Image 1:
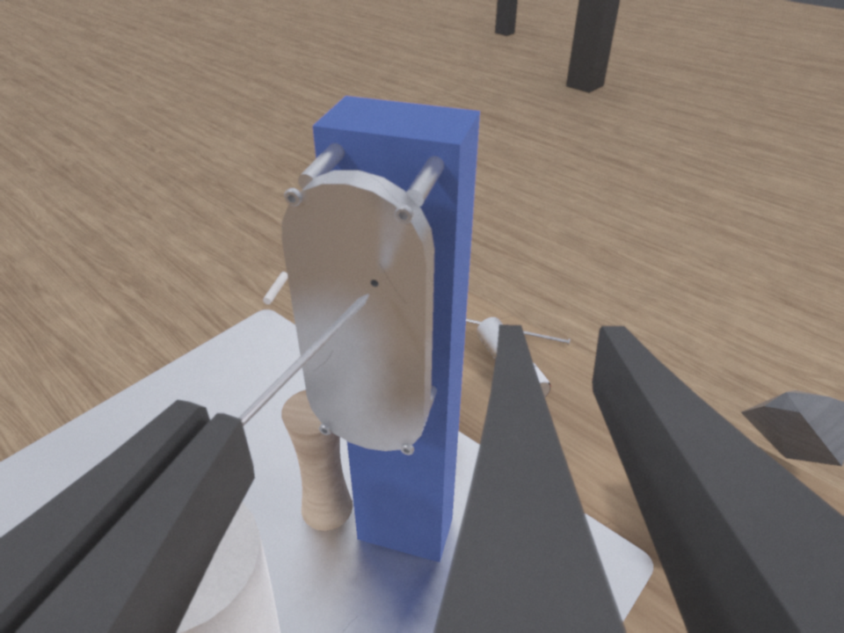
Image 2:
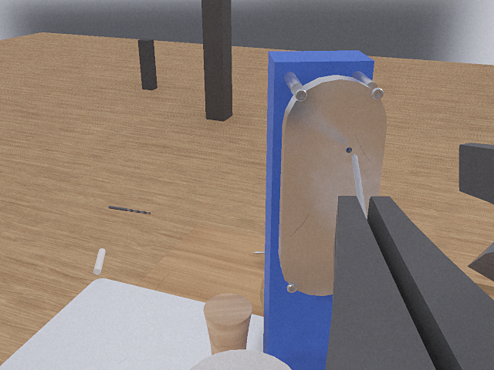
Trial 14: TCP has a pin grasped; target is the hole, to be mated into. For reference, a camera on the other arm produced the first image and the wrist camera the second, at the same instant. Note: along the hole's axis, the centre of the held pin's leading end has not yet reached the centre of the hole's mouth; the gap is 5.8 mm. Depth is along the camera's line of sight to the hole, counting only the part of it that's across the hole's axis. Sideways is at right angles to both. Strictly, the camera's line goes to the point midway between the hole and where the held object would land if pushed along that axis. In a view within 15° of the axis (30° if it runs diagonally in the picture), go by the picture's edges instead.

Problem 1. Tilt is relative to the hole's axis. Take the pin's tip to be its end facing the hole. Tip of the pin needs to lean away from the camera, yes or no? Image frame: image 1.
Yes
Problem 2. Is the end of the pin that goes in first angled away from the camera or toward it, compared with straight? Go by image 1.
toward
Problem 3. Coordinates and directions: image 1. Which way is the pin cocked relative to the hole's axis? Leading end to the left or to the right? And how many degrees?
Right, 11°
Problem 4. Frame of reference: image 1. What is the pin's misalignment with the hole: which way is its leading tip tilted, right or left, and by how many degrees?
Right, 11 degrees
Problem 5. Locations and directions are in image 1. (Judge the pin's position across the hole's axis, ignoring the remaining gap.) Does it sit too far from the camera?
No.
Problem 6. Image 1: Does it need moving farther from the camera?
Yes.
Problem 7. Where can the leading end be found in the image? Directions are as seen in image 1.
(368, 294)
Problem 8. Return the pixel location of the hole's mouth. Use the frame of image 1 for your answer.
(374, 283)
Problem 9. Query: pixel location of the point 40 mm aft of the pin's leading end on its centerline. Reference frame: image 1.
(269, 393)
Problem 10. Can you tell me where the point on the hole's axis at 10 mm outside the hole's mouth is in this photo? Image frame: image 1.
(361, 305)
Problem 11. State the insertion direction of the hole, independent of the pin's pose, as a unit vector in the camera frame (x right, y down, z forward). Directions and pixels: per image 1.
[0.28, -0.60, 0.75]
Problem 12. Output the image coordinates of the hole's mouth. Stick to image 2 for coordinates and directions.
(349, 150)
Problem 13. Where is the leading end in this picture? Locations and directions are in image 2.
(354, 154)
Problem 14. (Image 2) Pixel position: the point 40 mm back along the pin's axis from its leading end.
(360, 200)
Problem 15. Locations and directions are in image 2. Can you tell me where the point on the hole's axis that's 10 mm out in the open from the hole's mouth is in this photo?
(355, 159)
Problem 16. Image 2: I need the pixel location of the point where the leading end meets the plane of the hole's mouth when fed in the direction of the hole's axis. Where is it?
(350, 148)
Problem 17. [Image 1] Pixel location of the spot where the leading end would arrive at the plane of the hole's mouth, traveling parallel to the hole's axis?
(376, 281)
